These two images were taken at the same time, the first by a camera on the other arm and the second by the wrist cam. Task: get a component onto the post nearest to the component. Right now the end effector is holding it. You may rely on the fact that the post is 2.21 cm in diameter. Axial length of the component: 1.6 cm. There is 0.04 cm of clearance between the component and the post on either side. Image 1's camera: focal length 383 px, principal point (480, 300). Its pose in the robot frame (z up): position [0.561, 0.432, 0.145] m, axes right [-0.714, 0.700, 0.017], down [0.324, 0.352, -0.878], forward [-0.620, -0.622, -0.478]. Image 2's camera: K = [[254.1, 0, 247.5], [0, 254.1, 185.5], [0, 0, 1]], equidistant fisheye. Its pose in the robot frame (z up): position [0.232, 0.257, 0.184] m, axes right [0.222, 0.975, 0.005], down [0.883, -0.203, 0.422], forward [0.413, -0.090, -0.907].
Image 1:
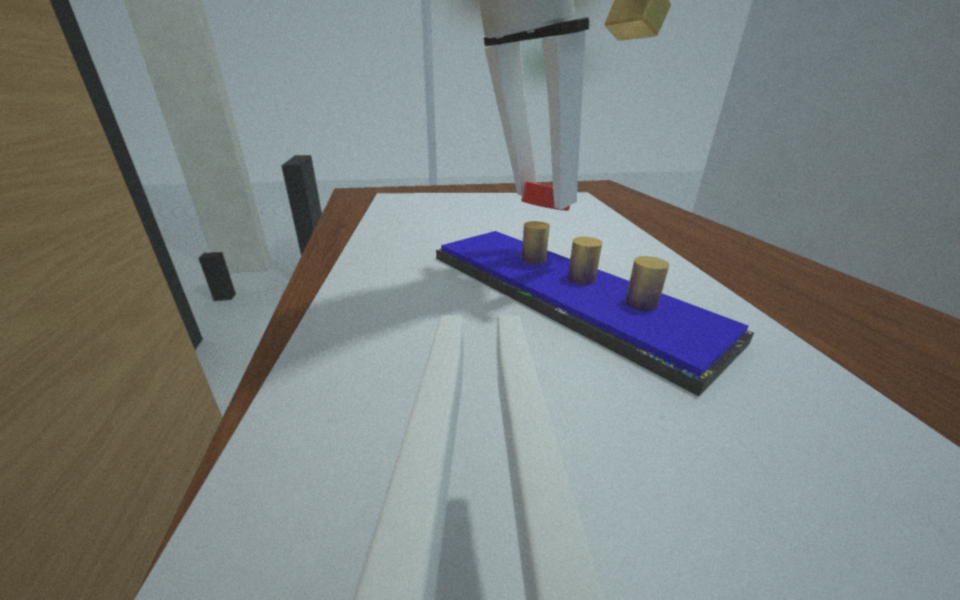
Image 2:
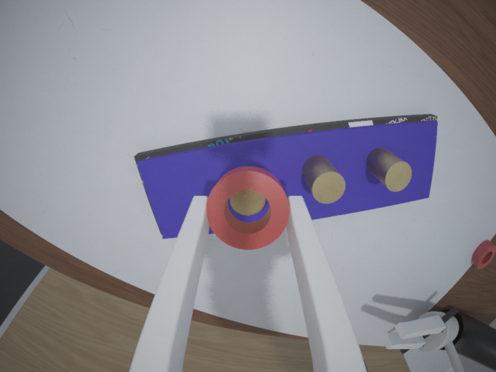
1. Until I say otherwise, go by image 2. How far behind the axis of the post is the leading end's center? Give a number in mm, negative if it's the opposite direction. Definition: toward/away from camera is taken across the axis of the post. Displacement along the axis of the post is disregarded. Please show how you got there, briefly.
Image 2: leading end at (248, 203), post at (247, 200)
Image 1: leading end at (544, 205), post at (536, 224)
Let g be the gap along the axis, d the offset away from image 2's camera, and s the offset to the right in image 2
s ≈ 0.5 mm
In image 2 it looks 1.7 mm out along the axis: 0.47 g + 0.88 d = 1.7
In image 1 it looks 16.2 mm out along the axis: 0.96 g - 0.19 d - 0.22 s = 16.2
Solving: g = 15.7 mm, d = -6.5 mm
=> -6.5
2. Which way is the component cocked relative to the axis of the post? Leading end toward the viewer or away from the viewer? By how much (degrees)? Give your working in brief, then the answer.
Leading end at (248, 203)
10 mm back along its center line: (248, 208)
If it were straight, that would be at (248, 212)
The difference has a component of 3.5 px toward the viewer
At about 1.68 px/mm, that's 3.5 / 1.68 = 2.1 mm
Its back end leans asin(2.1 / 10) = 12° that way, so its leading end points away from the viewer
=> Away, 12 degrees
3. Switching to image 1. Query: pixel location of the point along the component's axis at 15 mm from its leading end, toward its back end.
(549, 187)
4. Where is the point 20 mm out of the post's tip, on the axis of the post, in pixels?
(538, 201)
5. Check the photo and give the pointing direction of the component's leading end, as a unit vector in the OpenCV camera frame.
[-0.18, 0.92, 0.34]
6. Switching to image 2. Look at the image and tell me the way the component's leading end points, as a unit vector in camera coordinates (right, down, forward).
[0.04, -0.22, 0.97]
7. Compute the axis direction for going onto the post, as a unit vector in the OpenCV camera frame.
[0.00, -0.42, 0.91]
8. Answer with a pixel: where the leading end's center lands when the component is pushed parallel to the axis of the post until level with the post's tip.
(248, 190)
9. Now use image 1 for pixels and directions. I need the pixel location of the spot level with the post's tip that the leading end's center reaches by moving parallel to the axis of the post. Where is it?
(543, 223)
